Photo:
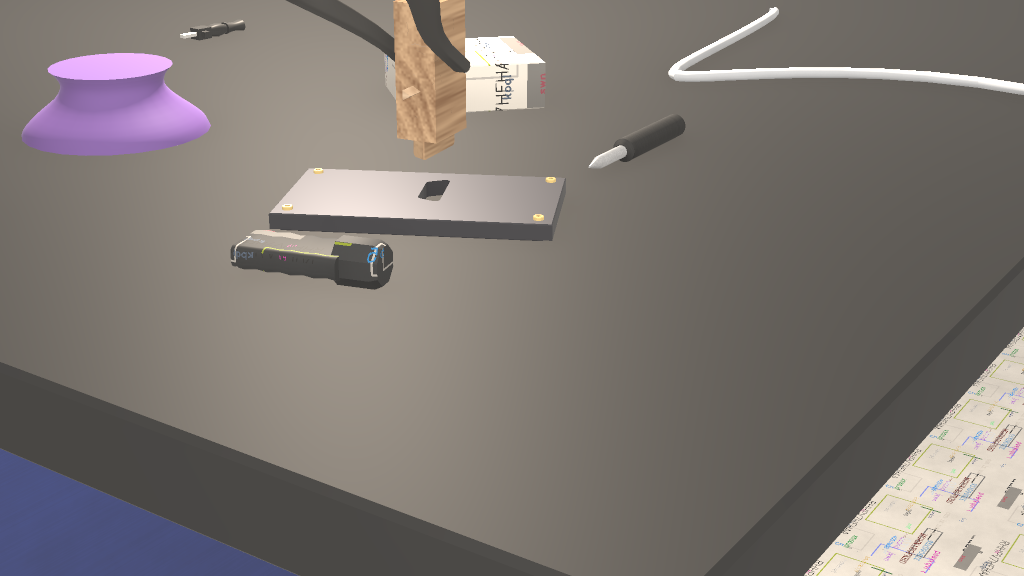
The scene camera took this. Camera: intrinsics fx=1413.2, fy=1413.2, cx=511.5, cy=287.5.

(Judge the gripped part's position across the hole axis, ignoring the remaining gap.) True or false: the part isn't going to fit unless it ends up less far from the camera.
False

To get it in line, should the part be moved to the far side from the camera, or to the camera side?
To the far side from the camera, 2.3 mm.

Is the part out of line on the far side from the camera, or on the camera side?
On the camera side, 2.3 mm.
